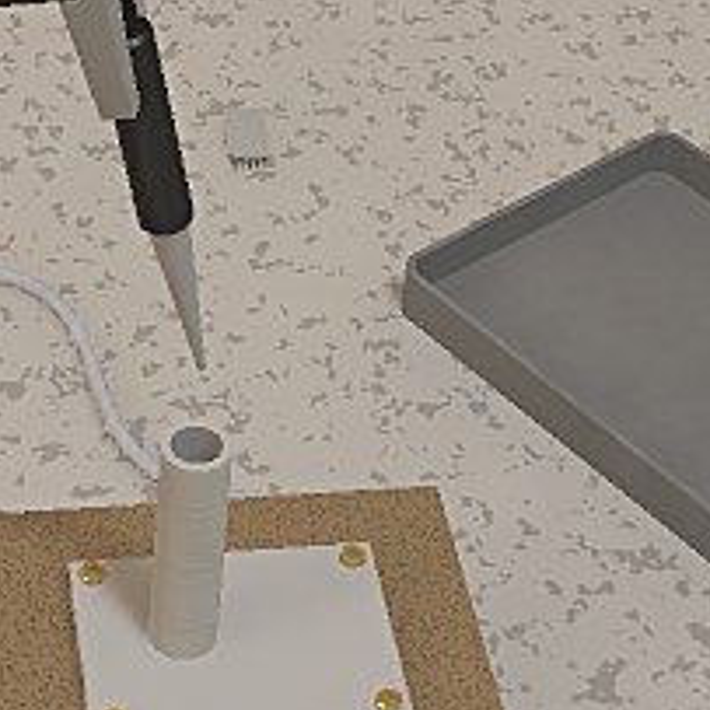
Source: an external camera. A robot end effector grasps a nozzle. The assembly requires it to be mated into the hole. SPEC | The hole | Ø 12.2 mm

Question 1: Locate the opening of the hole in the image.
[196, 445]
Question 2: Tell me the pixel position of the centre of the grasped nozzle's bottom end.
[201, 367]
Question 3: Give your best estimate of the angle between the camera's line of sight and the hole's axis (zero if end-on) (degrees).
46
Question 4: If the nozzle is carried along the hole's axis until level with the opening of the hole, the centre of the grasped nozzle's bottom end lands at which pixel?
[196, 432]
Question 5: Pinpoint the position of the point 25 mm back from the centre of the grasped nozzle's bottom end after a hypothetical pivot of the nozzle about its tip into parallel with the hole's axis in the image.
[207, 282]
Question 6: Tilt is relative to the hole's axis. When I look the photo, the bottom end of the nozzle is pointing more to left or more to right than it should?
right
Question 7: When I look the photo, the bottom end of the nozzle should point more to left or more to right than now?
left
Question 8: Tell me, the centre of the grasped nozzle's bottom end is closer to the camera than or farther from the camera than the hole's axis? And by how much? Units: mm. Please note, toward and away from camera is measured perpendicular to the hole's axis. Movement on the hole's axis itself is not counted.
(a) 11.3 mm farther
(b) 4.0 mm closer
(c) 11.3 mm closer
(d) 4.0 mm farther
d
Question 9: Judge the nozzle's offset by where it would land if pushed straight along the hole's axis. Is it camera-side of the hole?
No.
